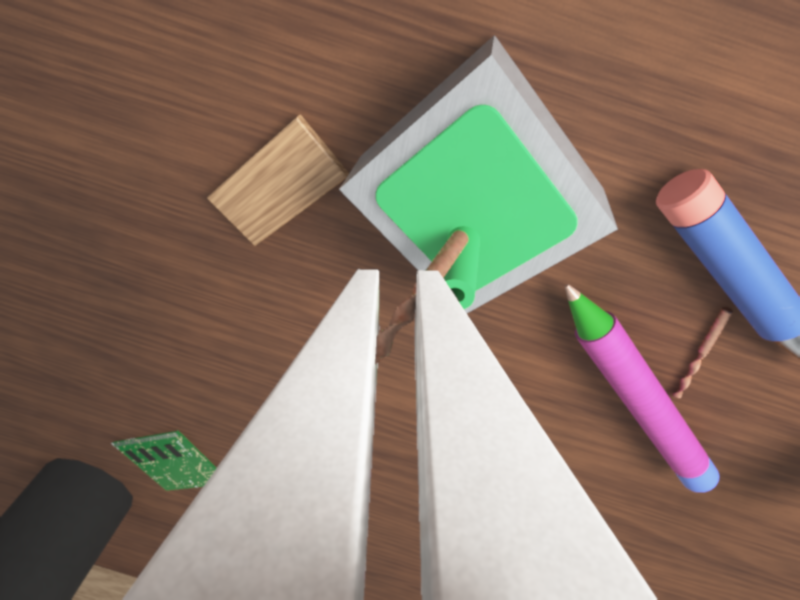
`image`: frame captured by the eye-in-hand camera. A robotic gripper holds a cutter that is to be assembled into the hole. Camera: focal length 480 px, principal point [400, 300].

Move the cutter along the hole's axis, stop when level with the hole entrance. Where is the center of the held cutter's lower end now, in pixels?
[463, 223]
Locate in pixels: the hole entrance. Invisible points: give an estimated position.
[455, 295]
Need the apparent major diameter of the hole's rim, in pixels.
19 px
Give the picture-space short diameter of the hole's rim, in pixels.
15 px
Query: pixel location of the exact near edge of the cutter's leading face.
[461, 231]
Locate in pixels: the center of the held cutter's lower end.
[460, 237]
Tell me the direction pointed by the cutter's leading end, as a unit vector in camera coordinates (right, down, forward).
[0.43, -0.57, 0.70]
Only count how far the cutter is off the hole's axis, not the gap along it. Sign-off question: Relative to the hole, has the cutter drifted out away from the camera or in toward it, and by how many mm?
In toward the camera, 23.9 mm
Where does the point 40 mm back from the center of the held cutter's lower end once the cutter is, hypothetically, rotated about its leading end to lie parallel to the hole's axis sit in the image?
[443, 344]
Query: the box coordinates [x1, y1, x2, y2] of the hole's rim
[446, 287, 464, 302]
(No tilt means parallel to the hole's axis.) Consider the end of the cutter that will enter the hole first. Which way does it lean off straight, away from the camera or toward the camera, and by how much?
Toward the camera, 2°
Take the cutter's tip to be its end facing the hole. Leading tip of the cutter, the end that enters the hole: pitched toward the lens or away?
Toward the lens
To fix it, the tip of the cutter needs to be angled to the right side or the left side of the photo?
It needs to be angled to the left side.
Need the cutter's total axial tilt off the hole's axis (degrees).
15°
